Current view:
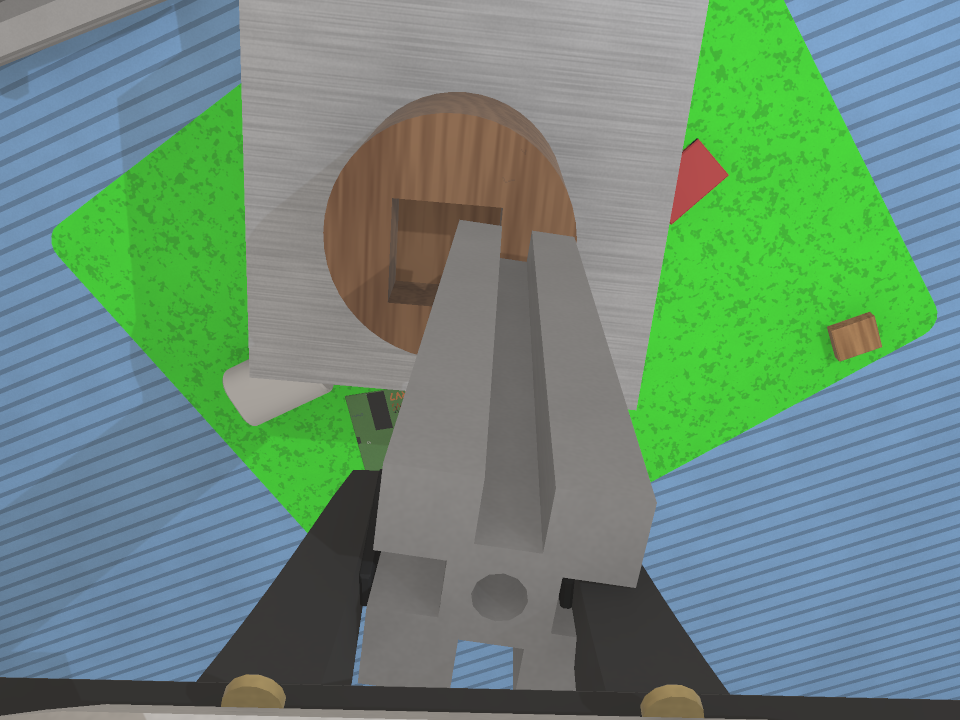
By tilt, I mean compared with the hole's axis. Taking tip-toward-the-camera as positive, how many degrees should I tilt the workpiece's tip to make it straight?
3 degrees
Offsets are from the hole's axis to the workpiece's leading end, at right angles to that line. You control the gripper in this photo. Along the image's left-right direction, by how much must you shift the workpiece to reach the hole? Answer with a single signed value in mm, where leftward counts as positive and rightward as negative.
+18.0 mm
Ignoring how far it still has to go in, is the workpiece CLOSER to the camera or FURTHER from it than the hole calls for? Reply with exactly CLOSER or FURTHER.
FURTHER
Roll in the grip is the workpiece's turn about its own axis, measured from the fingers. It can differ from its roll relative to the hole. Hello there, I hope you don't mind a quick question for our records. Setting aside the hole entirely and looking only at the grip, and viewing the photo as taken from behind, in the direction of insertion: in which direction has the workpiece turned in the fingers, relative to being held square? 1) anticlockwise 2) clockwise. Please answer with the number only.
2
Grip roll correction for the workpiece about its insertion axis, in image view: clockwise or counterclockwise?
counterclockwise
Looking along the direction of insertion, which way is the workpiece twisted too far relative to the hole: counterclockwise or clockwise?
clockwise
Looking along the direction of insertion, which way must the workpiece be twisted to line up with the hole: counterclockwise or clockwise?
counterclockwise
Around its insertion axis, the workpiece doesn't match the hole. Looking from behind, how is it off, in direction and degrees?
Clockwise by 3°
